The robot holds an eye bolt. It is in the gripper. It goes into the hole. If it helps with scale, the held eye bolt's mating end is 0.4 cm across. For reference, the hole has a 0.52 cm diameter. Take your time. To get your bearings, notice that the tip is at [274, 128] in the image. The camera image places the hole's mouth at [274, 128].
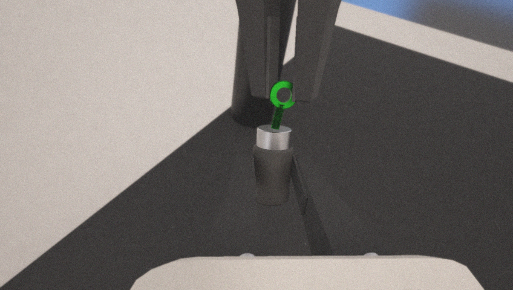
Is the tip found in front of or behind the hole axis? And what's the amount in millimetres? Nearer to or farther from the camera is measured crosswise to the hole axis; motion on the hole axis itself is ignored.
Unclear from this view: somewhere between 25.0 mm in front and 14.0 mm in front. A closer look or another angle would help.
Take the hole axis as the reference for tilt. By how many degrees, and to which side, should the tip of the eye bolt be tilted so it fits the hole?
10° to the right
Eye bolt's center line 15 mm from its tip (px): [283, 95]
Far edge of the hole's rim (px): [274, 127]
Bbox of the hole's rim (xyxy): [269, 127, 279, 129]
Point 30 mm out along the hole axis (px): [278, 66]
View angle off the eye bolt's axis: 79°
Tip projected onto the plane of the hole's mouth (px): [274, 136]
